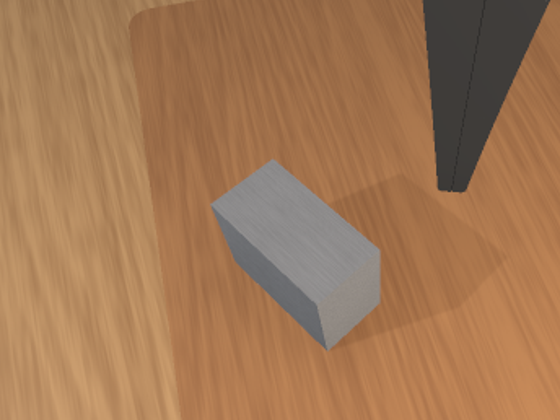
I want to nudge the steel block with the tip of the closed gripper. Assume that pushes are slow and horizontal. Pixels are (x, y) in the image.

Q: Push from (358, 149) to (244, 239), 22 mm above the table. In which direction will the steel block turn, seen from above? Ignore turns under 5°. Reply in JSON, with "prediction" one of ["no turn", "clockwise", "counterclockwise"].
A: {"prediction": "counterclockwise"}
